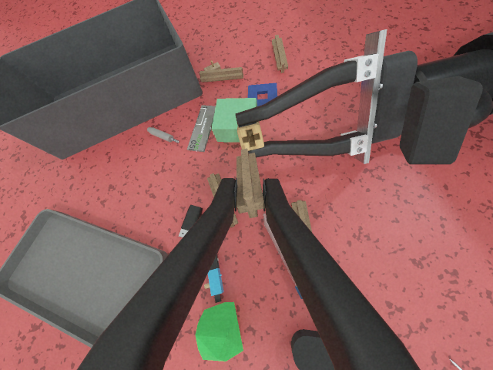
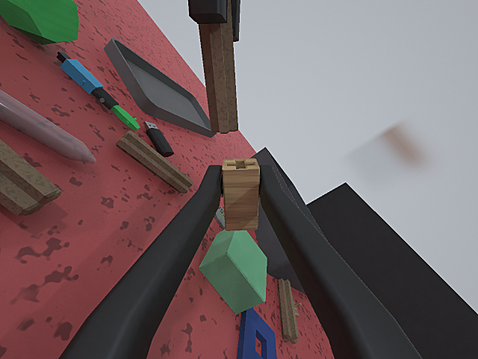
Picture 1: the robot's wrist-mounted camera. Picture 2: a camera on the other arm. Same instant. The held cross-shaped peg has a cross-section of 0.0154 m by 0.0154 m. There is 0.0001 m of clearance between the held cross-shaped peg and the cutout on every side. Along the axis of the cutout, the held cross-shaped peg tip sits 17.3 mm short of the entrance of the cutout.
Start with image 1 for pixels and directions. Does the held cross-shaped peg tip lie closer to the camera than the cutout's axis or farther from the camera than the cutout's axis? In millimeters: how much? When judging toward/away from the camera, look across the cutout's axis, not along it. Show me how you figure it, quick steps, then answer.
Image 1: tip at (246, 156), cutout at (250, 138)
Image 2: tip at (225, 131), cutout at (240, 163)
Let g be the gap along the axis, d the offset away from image 1's camera, and s the offset to the right in image 1
s ≈ -4.9 mm
In image 1 it looks 14.1 mm out along the axis: 0.31 g + 0.95 d + 0.04 s = 14.1
In image 2 it looks 18.4 mm out along the axis: 0.95 g + 0.04 d - 0.31 s = 18.4
Solving: g = 17.4 mm, d = 9.4 mm
=> Farther, 9.4 mm
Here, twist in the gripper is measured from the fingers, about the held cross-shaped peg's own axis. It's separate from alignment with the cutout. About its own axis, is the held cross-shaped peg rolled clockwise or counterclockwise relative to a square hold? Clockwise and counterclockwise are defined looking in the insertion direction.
Counterclockwise
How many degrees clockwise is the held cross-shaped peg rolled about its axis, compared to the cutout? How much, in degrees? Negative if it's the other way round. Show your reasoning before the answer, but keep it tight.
Across its tip, its midline runs from (238, 158) to (254, 155)
Matched to the cutout, that would run from (238, 158) to (254, 154)
So it's rolled about 1° clockwise
=> 1
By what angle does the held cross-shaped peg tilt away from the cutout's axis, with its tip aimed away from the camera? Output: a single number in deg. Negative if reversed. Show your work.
Tip at (246, 156)
50 mm back along its center line: (249, 192)
If it were straight, that would be at (246, 189)
The difference has a component of 3.1 px farther from the camera
At about 1.37 px/mm, that's 3.1 / 1.37 = 2.3 mm
Its back end leans asin(2.3 / 50) = 3° that way, so its tip points closer to the camera
=> -3
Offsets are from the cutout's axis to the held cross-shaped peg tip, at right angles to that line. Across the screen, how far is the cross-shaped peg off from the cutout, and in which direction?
4.9 mm to the left
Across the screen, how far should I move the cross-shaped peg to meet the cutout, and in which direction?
4.9 mm to the right
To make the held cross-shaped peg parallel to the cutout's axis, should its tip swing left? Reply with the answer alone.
No
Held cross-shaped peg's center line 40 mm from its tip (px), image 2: (217, 47)
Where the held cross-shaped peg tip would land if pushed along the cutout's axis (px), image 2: (226, 160)
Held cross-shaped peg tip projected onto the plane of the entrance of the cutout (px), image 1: (246, 149)
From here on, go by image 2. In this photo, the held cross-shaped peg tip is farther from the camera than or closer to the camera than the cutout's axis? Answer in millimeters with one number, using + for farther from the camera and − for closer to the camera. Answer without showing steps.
6.6
